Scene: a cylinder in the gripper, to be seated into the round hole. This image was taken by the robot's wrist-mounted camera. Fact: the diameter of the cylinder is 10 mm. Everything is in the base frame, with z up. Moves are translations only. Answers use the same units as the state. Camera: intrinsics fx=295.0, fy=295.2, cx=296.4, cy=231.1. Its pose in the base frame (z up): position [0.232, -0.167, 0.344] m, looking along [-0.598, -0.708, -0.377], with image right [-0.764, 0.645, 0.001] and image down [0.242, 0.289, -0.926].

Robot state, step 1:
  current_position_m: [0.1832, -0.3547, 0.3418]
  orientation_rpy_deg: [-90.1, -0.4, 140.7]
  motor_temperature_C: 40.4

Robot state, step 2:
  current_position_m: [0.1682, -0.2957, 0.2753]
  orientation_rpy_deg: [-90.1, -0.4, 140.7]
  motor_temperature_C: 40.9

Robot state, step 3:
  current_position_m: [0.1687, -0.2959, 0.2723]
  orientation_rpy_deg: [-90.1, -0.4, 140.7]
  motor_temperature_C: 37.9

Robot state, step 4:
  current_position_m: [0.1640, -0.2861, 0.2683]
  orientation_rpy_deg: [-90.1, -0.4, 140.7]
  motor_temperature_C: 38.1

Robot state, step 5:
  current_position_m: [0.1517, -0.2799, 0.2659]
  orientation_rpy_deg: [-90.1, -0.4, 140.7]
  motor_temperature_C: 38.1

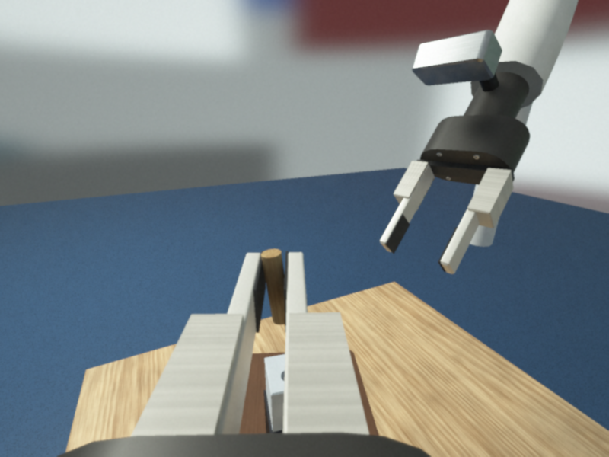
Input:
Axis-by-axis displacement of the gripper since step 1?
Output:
[-0.0315, 0.0748, -0.0759]
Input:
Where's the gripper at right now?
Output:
[0.1517, -0.2799, 0.2659]
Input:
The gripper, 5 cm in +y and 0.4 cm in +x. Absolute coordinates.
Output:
[0.1557, -0.2299, 0.2659]
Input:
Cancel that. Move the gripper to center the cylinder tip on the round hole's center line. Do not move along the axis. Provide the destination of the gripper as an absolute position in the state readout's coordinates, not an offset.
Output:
[0.1377, -0.2926, 0.2659]
